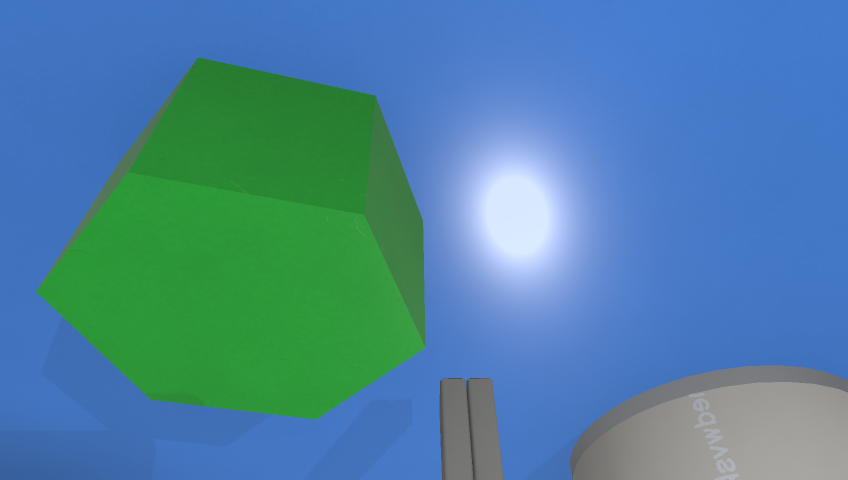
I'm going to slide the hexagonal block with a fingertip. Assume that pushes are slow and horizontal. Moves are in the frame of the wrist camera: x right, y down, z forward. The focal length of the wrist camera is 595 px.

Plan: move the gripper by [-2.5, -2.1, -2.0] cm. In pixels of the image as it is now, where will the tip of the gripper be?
[335, 303]

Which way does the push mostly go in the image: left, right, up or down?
left

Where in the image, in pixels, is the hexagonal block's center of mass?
[261, 250]

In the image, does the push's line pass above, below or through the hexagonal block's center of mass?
Through it

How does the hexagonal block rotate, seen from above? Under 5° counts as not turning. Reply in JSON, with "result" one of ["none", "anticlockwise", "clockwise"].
{"result": "none"}
